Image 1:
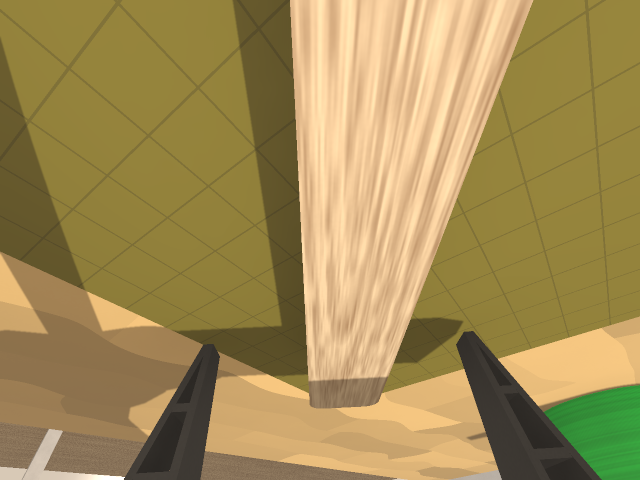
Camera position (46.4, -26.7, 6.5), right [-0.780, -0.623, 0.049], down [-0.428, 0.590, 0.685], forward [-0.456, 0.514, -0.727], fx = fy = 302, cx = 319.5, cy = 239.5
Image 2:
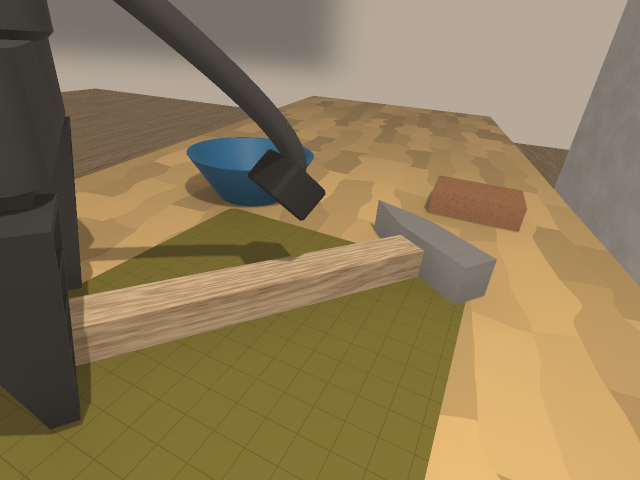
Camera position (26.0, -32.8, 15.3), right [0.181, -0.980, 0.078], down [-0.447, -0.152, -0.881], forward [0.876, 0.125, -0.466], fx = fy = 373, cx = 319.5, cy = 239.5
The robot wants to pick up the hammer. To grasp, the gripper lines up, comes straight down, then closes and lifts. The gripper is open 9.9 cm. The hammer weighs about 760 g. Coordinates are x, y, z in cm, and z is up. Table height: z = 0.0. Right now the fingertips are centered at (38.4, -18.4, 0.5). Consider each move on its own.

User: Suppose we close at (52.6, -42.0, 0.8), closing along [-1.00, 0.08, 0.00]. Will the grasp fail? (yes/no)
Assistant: yes

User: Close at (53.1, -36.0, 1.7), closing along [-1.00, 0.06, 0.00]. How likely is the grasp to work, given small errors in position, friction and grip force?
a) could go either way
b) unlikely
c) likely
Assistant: b

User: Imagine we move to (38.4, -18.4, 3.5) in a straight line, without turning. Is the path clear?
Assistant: Yes

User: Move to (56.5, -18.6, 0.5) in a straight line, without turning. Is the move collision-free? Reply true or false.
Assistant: false

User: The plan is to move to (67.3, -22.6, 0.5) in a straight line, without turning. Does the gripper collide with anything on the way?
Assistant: Yes.

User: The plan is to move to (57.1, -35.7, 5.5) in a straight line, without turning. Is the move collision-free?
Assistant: Yes.

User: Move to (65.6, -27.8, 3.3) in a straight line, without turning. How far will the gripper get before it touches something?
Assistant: About 6.6 cm
